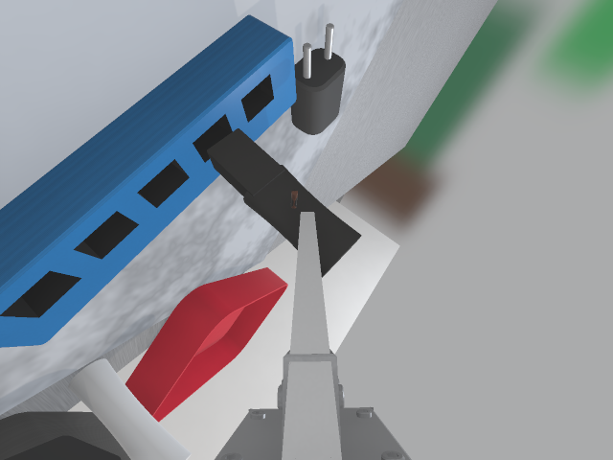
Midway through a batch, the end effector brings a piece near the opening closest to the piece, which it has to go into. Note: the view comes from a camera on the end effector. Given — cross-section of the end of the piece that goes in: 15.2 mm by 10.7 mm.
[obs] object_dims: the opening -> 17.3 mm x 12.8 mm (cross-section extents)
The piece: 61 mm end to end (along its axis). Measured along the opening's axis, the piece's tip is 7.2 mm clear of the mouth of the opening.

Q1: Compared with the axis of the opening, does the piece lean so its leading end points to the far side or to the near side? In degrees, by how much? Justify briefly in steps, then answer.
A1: If it were straight, the piece would be seen about 54° from end-on
It's seen about 56° from end-on
Its back end leans 56 - 54 = 2° to the far side, so its leading end points to the near side
Final answer: Near side, 2°
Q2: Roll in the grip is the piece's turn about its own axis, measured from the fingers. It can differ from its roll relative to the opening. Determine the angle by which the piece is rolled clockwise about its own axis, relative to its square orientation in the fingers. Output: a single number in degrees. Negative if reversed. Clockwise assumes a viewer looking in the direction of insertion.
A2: 4
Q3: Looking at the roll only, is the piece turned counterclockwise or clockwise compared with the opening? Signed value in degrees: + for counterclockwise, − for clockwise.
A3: -4
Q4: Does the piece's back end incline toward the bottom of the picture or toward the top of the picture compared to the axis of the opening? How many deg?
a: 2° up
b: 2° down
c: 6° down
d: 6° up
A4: c
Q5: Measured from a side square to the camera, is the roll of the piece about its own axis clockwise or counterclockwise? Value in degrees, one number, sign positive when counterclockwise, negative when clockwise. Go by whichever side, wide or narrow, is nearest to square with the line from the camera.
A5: -19
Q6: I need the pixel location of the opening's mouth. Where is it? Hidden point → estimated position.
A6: [214, 139]
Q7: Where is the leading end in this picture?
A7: [225, 147]
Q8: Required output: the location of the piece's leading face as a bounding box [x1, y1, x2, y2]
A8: [206, 128, 241, 166]
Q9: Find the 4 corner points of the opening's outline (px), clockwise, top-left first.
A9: [192, 143], [225, 113], [234, 135], [205, 163]
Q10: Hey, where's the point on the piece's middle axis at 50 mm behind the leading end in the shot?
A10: [319, 235]
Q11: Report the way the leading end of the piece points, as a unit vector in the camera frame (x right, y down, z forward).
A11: [-0.72, -0.67, 0.19]
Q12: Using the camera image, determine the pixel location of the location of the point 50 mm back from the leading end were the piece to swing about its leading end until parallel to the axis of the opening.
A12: [328, 223]
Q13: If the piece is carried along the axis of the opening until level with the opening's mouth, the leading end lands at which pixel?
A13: [212, 138]
